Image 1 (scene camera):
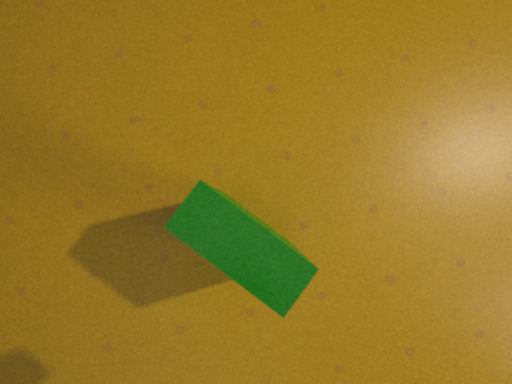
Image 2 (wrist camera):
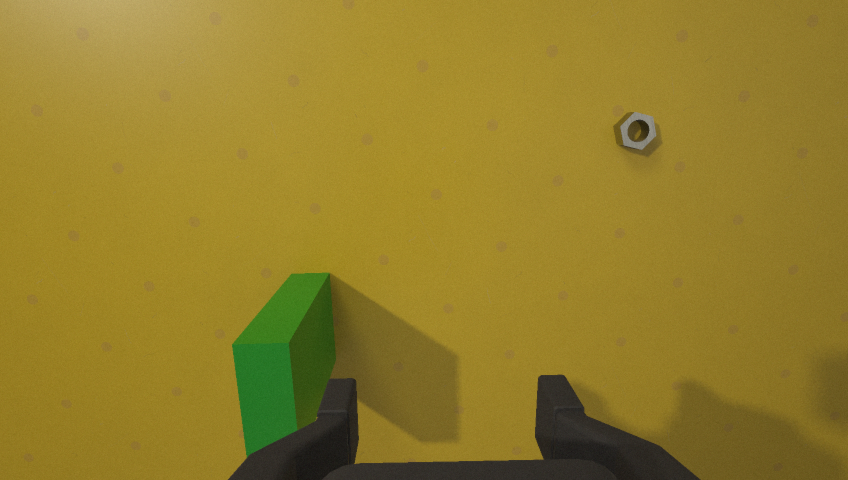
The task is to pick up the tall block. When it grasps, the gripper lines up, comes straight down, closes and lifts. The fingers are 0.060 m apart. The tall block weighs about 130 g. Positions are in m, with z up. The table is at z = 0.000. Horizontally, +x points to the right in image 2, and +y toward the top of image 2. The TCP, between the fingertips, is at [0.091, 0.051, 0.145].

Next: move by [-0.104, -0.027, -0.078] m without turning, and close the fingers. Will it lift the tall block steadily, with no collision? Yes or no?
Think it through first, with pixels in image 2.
Open fingertips: [172, 368] and [291, 366]
Their height above the table: 0.067 m
Way in: a finger hits the tall block at [277, 427].
Answer: No
